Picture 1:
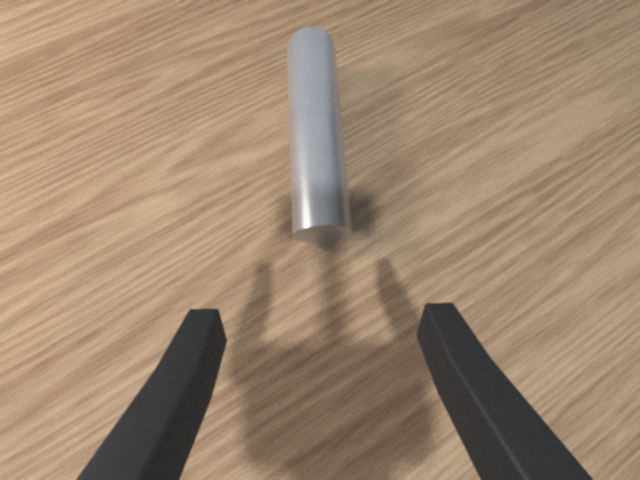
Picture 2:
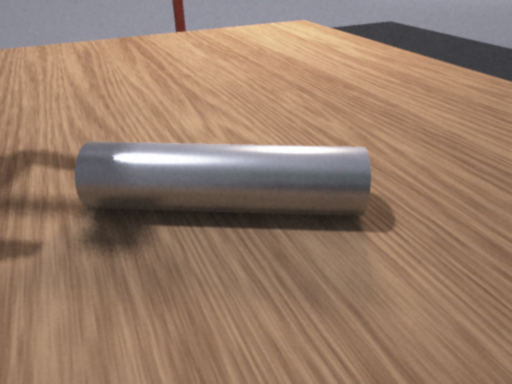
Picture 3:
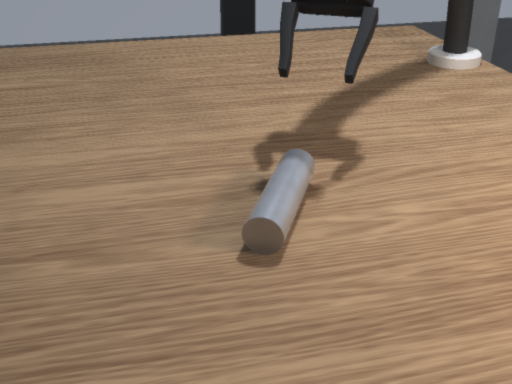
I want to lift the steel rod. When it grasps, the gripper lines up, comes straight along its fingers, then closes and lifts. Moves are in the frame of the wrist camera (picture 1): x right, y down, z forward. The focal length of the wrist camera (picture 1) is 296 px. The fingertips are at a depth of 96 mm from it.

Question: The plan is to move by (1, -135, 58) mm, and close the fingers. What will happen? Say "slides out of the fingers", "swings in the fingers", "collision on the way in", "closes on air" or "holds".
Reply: closes on air

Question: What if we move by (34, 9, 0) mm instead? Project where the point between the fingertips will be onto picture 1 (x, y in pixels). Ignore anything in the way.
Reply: (428, 351)
